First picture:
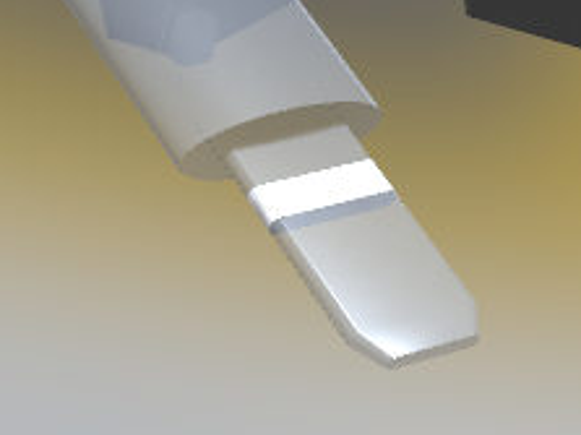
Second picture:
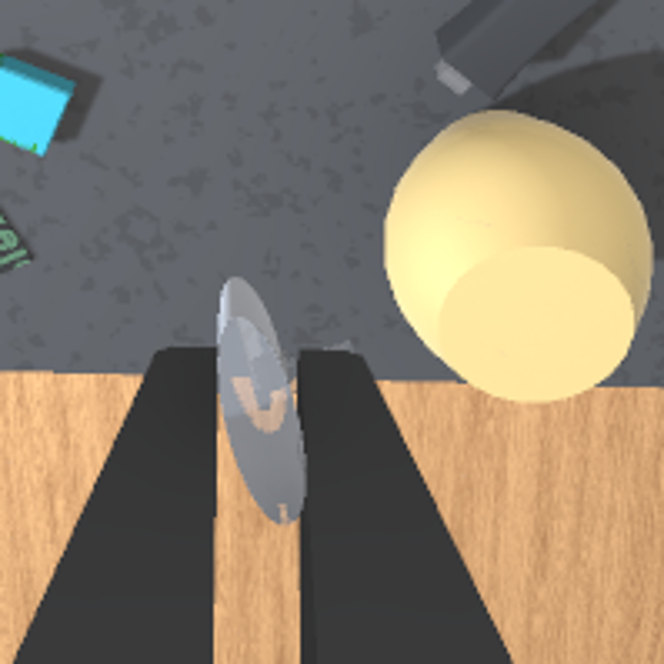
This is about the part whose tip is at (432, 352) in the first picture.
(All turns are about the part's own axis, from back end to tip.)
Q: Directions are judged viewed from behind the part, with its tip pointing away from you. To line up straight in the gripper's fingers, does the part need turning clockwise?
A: yes
